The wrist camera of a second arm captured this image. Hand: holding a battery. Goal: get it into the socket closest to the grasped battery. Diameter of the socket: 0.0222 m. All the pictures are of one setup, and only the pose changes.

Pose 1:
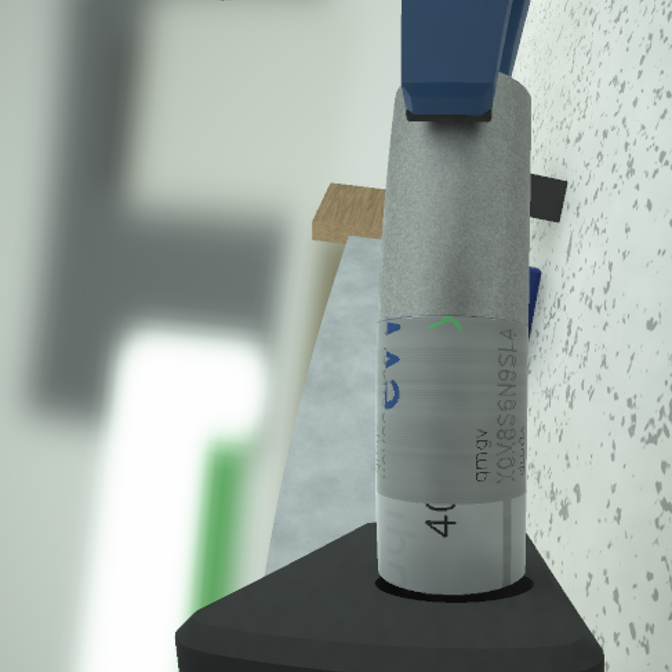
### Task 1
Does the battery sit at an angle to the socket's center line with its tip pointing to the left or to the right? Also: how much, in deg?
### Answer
0°

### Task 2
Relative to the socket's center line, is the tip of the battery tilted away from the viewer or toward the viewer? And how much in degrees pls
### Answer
7° away

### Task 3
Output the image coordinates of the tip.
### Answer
(451, 570)

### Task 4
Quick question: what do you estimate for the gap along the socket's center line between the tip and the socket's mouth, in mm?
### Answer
1.4

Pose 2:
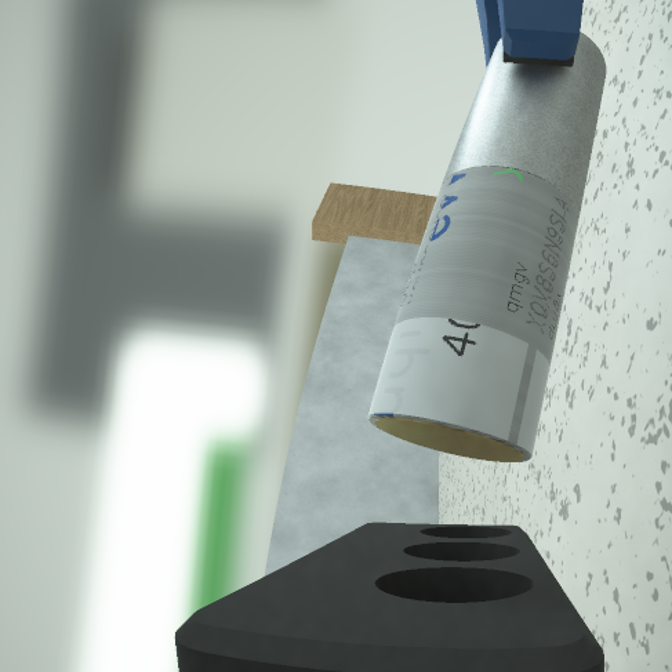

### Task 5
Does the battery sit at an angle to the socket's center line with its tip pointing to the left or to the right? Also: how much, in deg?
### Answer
12° left

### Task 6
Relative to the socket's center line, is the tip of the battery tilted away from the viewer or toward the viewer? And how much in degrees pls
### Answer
7° toward

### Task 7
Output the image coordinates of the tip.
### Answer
(448, 442)

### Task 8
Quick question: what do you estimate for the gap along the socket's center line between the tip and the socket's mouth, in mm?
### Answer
19.5

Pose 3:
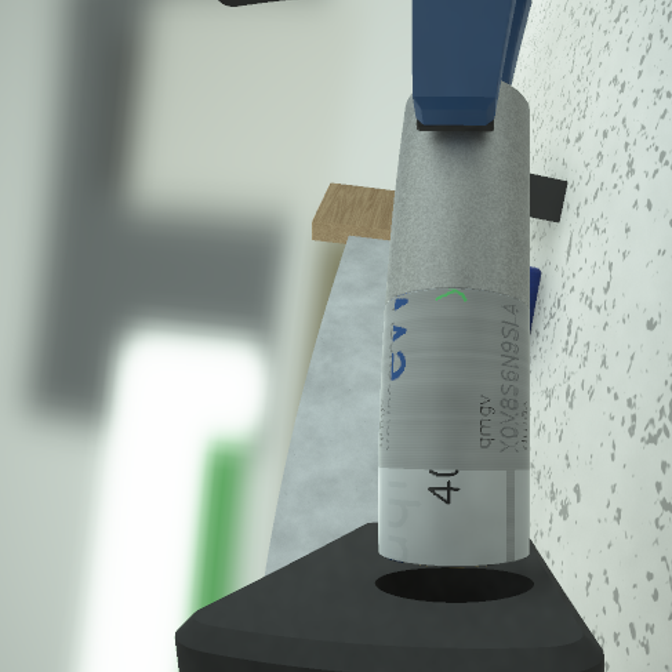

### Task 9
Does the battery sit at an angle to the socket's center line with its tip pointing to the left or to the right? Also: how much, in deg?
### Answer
0°

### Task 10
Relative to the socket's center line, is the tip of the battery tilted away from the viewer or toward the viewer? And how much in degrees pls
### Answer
0°

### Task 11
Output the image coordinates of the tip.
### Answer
(454, 554)

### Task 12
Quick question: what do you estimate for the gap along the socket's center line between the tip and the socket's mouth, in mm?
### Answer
4.1

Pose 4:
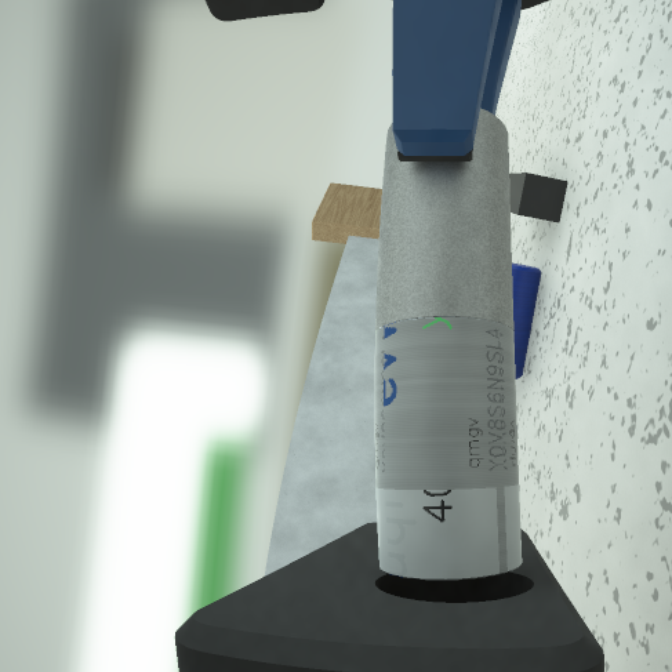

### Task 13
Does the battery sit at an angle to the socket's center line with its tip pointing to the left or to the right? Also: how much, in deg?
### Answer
2° right

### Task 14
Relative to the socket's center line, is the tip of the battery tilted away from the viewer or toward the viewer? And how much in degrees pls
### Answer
0°

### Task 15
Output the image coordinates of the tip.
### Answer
(450, 566)

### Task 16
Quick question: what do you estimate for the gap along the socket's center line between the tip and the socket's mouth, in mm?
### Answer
1.5

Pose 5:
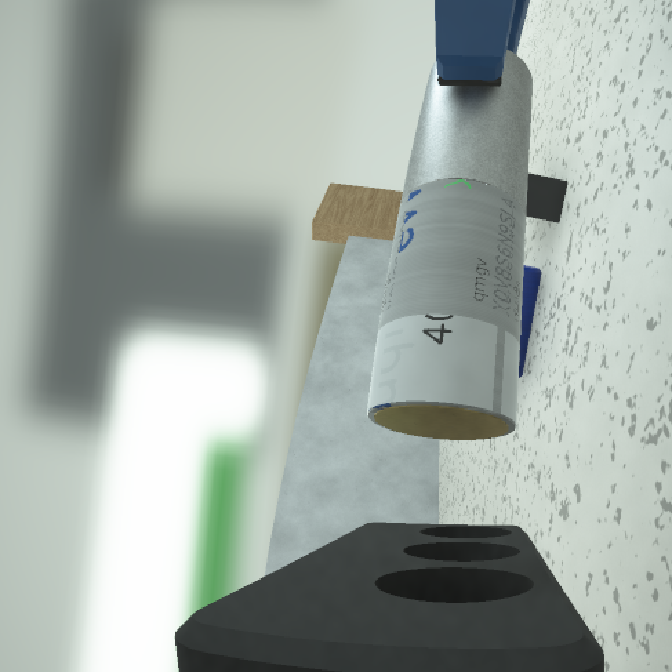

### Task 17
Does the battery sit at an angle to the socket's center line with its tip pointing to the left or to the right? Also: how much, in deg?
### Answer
4° left

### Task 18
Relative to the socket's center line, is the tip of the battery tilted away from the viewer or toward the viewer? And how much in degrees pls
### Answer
10° toward

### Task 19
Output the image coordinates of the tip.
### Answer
(441, 425)

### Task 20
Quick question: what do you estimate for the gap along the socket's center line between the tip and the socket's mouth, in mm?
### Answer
22.2
